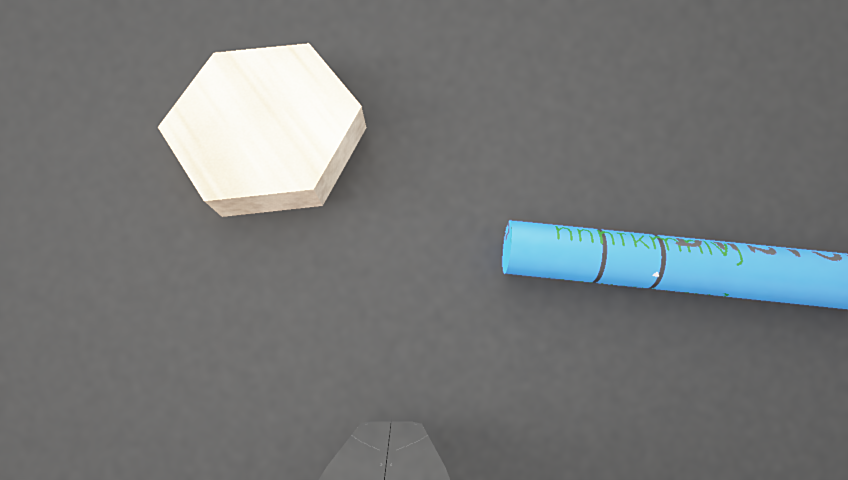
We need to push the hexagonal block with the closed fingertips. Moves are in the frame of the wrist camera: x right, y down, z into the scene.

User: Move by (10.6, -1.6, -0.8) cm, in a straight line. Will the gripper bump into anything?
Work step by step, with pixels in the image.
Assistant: Path of the gripper's tip: (391, 428) to (816, 379)
Height above the table: 0.6 cm to 1.7 cm
Nothing is in the way.
Answer: No
